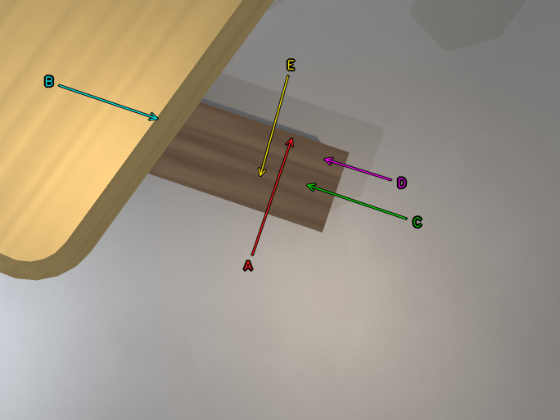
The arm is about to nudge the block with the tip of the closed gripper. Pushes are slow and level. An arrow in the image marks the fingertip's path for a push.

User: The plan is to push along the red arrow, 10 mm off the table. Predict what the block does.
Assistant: It slides, and turns counterclockwise by about 50° (seen from above).
